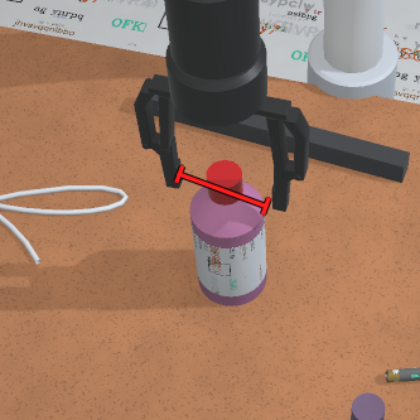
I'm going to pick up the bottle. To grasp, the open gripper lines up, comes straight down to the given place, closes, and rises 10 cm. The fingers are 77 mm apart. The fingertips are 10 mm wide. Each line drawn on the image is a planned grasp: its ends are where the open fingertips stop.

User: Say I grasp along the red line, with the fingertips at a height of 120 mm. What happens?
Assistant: It's held firmly, and lifts cleanly.
